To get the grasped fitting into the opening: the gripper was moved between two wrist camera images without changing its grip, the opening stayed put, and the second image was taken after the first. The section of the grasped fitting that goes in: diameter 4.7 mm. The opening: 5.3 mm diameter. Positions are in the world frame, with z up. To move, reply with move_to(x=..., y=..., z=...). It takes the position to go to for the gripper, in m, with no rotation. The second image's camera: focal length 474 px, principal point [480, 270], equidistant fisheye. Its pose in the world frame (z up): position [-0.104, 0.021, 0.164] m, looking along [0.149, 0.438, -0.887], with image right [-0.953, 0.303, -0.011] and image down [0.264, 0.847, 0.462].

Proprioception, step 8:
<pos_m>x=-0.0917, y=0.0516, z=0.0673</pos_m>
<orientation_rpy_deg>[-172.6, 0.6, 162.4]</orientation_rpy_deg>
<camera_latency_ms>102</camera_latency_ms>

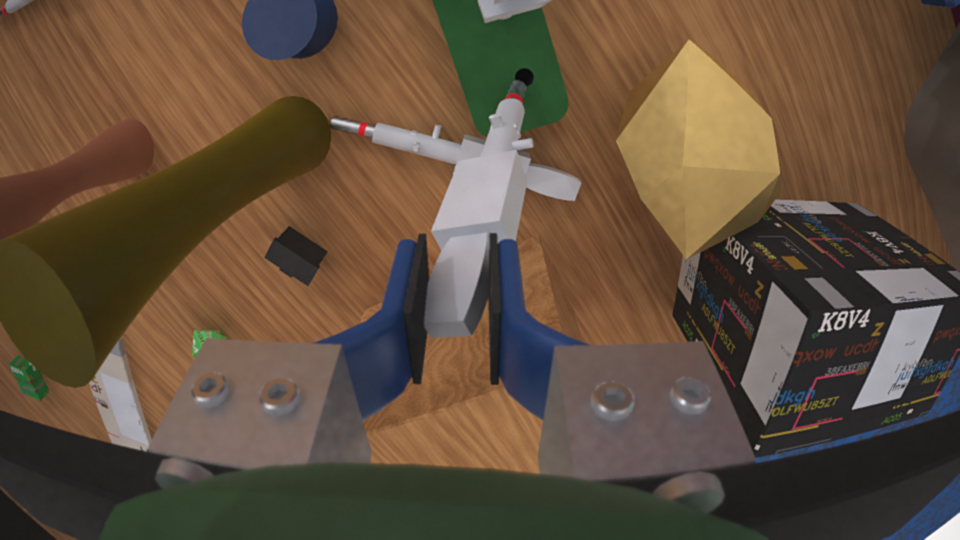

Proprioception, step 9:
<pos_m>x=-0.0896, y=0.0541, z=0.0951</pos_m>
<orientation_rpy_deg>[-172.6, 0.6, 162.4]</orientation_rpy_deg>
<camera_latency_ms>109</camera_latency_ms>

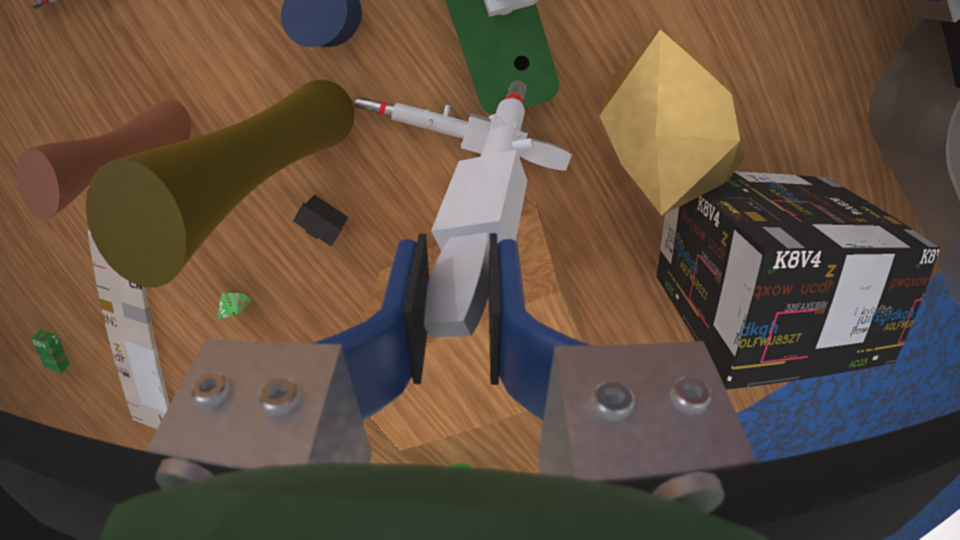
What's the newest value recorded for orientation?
[-172.6, 0.6, 162.4]
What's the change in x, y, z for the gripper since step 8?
x=0.0021, y=0.0025, z=0.0278
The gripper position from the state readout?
x=-0.0896, y=0.0541, z=0.0951
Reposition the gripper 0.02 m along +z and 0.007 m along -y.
move_to(x=-0.0896, y=0.0471, z=0.1151)
